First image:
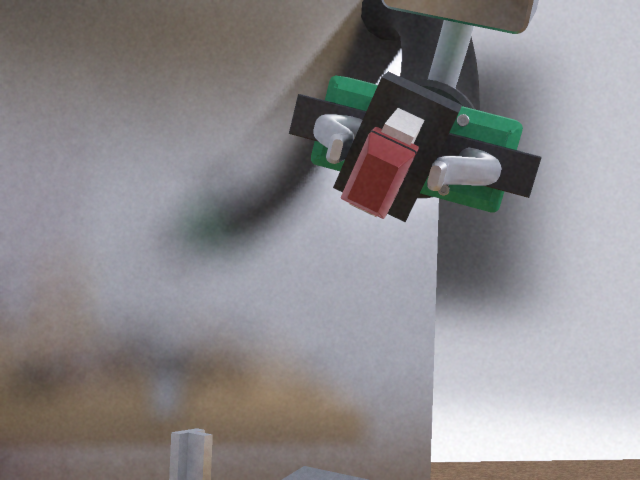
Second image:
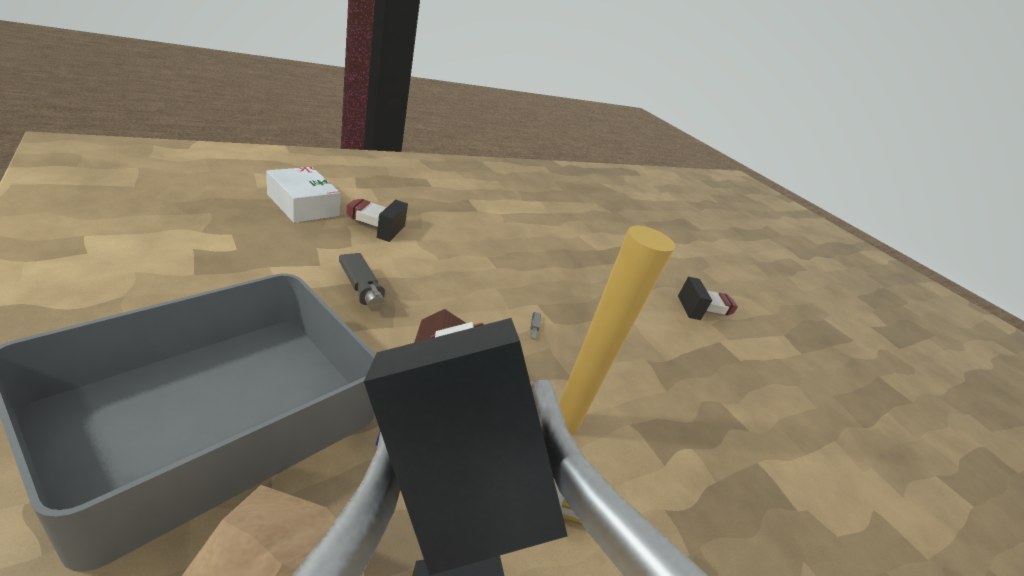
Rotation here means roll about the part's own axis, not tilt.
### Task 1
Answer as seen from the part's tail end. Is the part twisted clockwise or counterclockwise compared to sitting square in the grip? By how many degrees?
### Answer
counterclockwise, 11 deg

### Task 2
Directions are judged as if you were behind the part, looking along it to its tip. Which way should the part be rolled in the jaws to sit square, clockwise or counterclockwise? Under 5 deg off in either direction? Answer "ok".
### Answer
clockwise

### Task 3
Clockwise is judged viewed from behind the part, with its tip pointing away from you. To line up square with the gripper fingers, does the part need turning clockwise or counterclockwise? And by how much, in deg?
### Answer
clockwise, 11 deg

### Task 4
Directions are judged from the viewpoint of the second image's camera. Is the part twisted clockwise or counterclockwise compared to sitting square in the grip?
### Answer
counterclockwise
